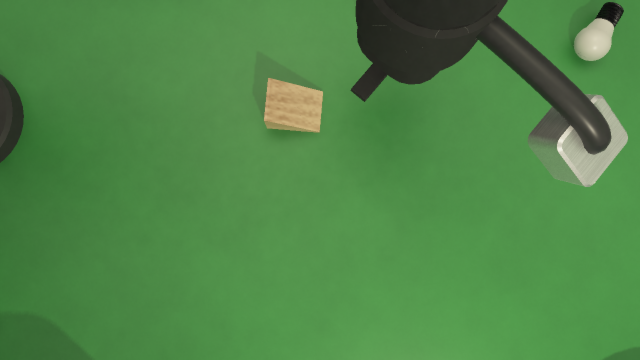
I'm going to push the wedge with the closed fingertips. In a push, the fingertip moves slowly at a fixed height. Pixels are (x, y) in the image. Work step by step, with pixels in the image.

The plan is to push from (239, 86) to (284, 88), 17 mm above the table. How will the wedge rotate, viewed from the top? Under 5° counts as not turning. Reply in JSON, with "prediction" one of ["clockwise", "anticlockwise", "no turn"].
Center of mass: (287, 106)
Looking along the push, its line passes 13 mm left of the center of mass.
Pushing on the left turns it clockwise.
Answer: {"prediction": "clockwise"}
